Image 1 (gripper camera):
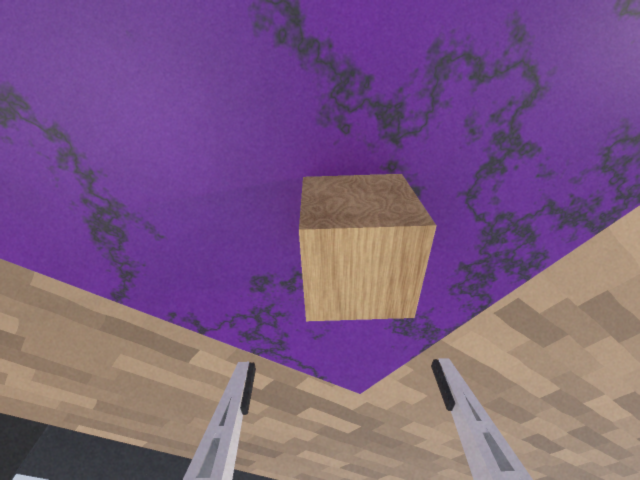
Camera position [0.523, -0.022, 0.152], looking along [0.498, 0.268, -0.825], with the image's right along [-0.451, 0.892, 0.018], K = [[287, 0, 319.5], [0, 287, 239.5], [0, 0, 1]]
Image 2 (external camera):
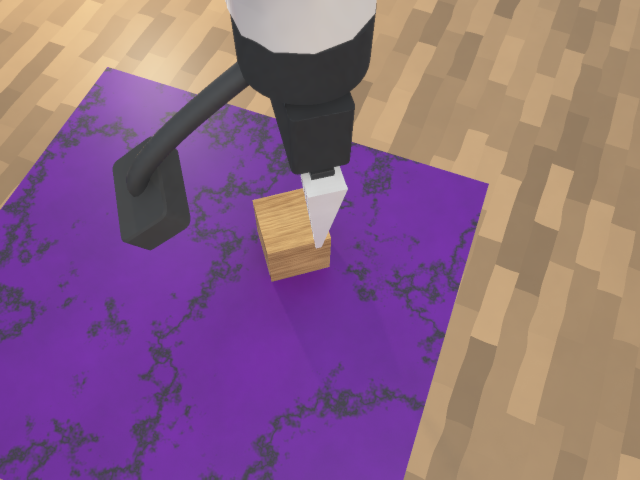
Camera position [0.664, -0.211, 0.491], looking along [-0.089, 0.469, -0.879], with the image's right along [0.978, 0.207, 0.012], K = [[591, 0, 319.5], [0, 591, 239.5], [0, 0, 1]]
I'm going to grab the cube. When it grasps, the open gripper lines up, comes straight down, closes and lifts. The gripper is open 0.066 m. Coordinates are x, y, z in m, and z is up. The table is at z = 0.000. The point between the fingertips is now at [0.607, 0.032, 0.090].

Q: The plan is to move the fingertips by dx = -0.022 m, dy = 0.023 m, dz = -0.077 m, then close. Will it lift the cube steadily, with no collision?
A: No

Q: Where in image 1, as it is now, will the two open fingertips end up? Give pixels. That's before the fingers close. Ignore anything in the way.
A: [328, 231] and [441, 230]

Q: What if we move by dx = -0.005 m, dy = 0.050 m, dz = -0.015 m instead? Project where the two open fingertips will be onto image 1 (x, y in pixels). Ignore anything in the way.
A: [369, 354] and [512, 352]

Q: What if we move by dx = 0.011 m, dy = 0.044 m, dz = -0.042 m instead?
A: [337, 324] and [455, 322]
